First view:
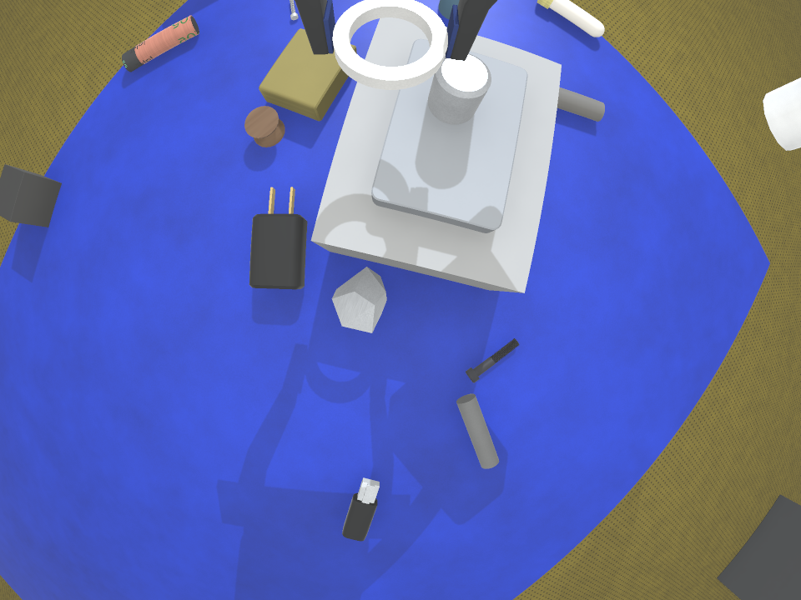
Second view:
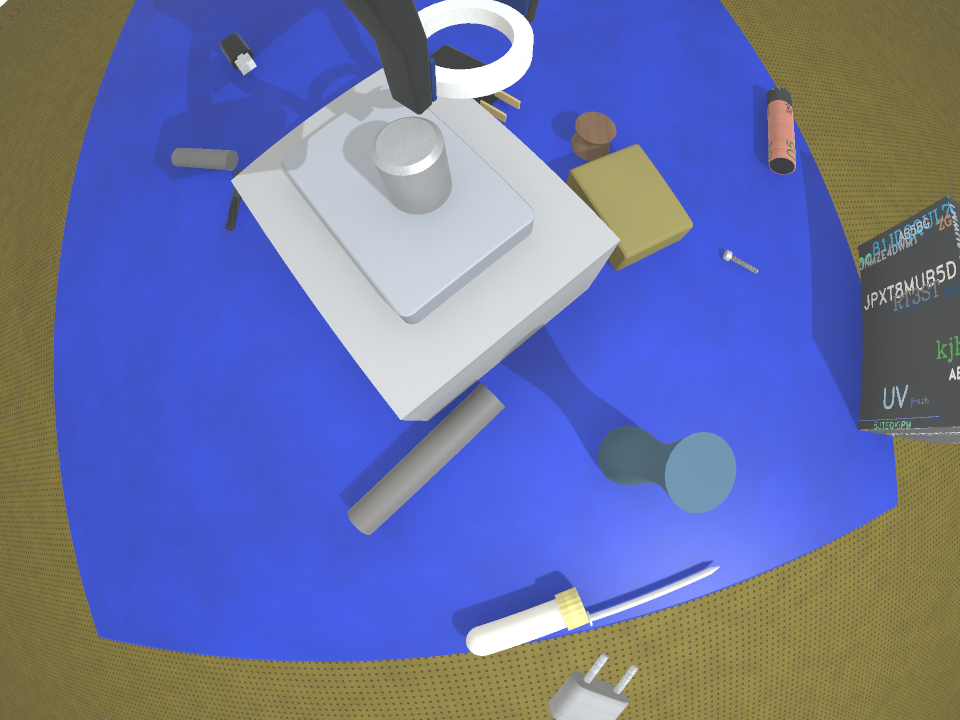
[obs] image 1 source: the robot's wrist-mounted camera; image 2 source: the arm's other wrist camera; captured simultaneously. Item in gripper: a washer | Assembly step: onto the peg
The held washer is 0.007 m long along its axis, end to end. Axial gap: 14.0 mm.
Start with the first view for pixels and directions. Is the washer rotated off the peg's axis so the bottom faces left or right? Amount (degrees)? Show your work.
Bottom at (389, 45)
10 mm back along its center line: (391, 28)
If it were straight, that would be at (390, 28)
The difference has a component of 0.5 px right
At about 3.12 px/mm, that's 0.5 / 3.12 = 0.2 mm
Its upper end leans asin(0.2 / 10) = 1° that way, so its bottom points left
Final answer: 1° left

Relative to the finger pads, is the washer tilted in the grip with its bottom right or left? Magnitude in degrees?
1° left

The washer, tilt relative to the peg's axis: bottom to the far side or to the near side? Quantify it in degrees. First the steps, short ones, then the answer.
If it were straight, the washer would be seen about 36° from end-on
It's seen about 37° from end-on
Its upper end leans 37 - 36 = 1° to the far side, so its bottom points to the near side
Final answer: 1° to the near side
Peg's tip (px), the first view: (464, 72)
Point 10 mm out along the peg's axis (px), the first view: (470, 58)
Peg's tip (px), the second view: (405, 141)
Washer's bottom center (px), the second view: (465, 52)
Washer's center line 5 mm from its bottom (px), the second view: (464, 40)
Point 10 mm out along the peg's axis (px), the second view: (399, 120)
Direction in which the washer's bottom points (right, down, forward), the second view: [0.04, 0.12, 0.99]
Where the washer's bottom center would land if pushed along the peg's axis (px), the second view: (468, 82)
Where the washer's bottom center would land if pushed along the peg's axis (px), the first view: (388, 66)
